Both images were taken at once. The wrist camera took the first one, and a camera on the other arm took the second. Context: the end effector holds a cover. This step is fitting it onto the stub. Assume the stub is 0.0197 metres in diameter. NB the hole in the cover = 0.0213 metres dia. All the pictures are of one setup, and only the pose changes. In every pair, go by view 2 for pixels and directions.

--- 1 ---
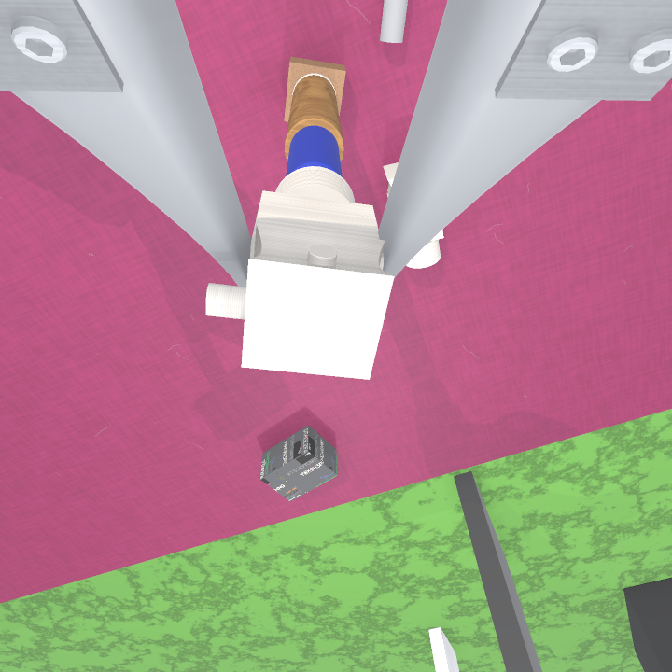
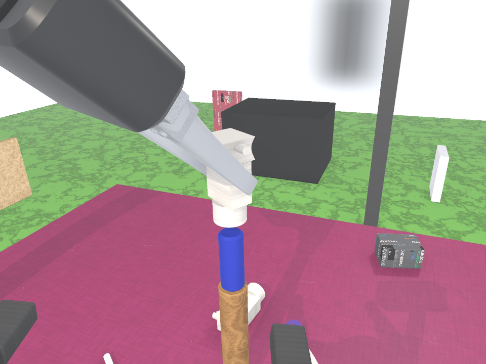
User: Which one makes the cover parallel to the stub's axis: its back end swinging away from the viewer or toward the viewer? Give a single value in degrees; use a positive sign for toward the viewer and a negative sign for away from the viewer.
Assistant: 0.0
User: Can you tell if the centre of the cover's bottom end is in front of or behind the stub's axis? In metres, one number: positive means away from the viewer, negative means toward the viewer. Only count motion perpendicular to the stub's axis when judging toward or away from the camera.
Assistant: 0.0000
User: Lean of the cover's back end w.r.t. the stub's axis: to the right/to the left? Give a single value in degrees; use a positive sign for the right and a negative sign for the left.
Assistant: 0.0
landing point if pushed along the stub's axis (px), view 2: [230, 232]
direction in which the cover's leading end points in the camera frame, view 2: [0.02, 0.92, 0.40]

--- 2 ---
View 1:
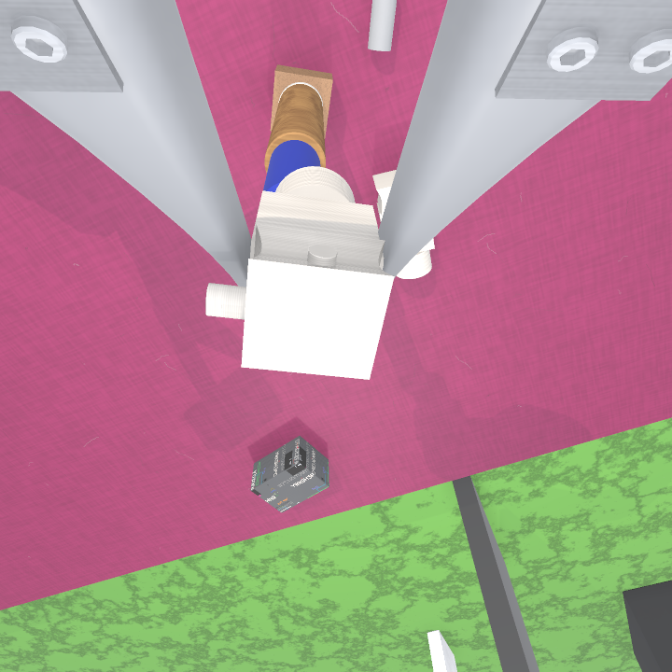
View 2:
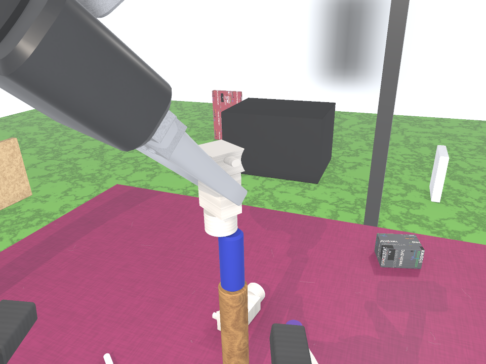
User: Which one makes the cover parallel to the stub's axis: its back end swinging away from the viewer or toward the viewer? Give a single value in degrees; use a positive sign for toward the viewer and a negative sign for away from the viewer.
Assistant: 0.0
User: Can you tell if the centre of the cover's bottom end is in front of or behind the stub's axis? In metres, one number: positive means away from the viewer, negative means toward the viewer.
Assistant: +0.0037
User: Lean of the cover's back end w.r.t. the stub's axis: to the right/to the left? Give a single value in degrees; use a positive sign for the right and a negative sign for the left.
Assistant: 0.0
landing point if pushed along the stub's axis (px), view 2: [221, 230]
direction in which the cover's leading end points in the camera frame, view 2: [0.02, 0.92, 0.40]

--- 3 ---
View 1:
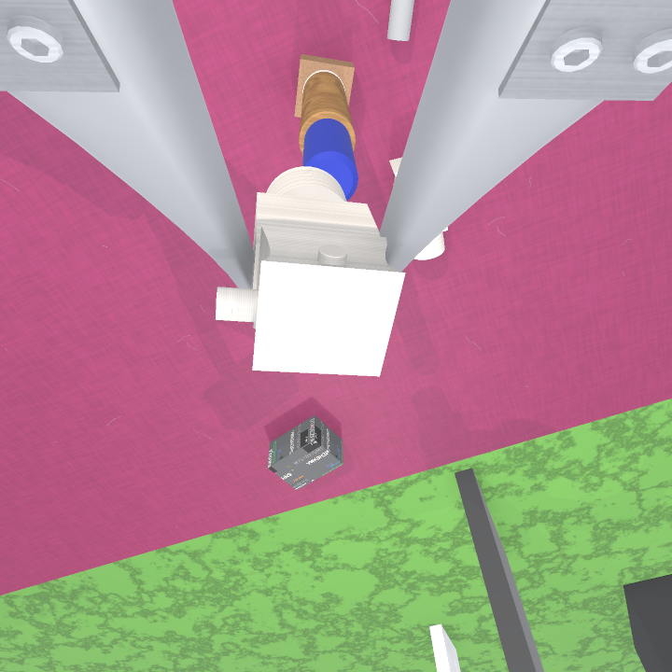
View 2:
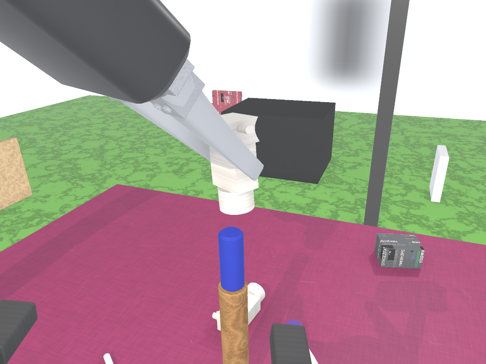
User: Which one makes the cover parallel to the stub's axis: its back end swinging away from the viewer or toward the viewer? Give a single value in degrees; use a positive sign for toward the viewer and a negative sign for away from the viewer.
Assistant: +3.4
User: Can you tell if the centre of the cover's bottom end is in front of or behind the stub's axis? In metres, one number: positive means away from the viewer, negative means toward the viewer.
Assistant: -0.0063
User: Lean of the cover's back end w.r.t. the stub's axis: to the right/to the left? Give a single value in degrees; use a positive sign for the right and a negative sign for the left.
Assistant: -3.1
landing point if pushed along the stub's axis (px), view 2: [238, 236]
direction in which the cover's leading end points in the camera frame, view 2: [0.08, 0.93, 0.35]

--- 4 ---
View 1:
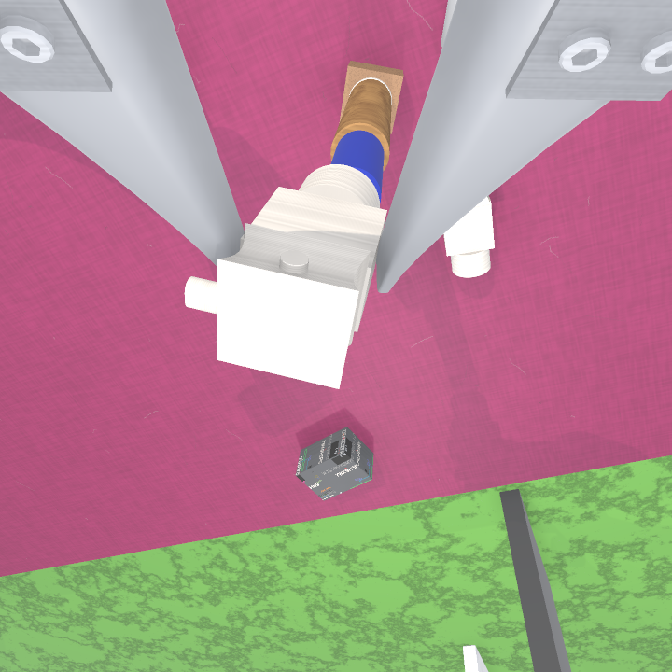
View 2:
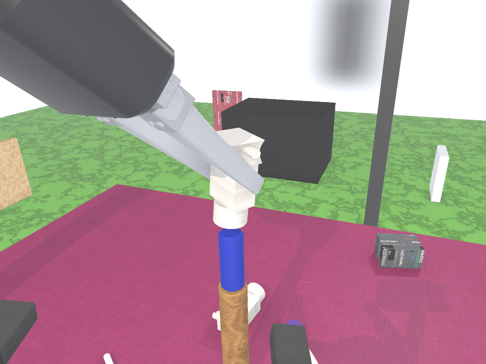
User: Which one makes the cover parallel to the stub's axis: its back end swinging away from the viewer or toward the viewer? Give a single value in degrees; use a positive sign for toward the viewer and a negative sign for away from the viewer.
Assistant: -2.5
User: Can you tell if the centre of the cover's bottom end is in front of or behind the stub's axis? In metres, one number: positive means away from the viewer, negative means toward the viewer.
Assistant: -0.0039
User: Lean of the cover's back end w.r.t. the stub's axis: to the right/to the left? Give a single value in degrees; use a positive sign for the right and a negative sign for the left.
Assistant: +5.3
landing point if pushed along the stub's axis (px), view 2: [230, 234]
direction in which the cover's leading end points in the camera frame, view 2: [-0.07, 0.90, 0.43]
